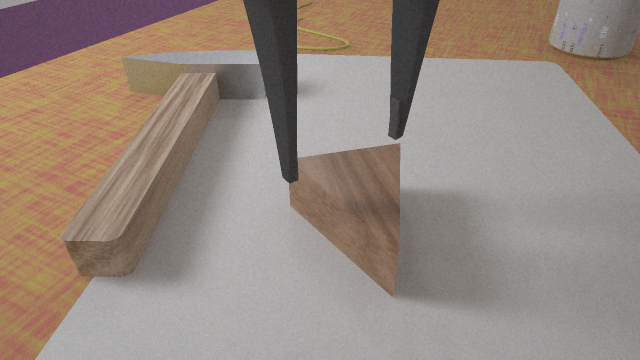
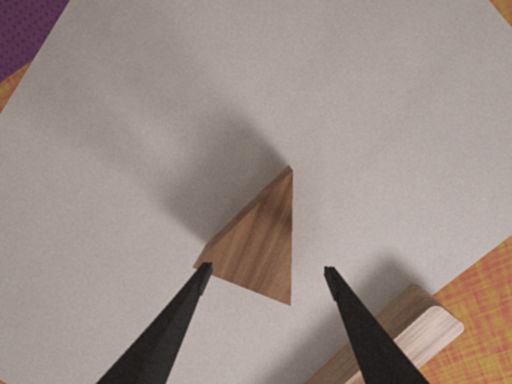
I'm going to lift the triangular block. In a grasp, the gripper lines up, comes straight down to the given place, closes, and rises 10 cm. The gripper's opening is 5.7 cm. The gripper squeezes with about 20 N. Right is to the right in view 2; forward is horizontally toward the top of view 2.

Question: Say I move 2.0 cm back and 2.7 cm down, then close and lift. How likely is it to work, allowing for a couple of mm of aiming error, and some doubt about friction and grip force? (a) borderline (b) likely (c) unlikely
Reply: a

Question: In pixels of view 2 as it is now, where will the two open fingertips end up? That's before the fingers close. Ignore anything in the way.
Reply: (223, 272) and (311, 276)

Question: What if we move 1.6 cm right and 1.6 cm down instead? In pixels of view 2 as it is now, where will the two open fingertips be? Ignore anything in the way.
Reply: (246, 253) and (346, 256)

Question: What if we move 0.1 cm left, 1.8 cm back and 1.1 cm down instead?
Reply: (217, 284) and (316, 288)
